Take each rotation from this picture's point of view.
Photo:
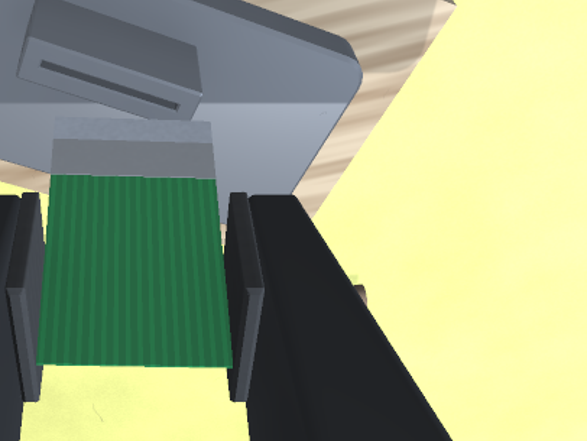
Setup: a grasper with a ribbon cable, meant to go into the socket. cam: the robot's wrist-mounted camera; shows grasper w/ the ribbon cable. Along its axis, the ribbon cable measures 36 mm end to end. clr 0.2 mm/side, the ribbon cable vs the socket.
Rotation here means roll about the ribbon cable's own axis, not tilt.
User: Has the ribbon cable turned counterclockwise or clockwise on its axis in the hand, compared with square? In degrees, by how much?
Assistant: 3° clockwise
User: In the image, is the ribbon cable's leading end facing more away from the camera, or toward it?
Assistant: away
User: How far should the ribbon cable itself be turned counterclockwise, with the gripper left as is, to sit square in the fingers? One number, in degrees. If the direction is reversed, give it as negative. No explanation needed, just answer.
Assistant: 3
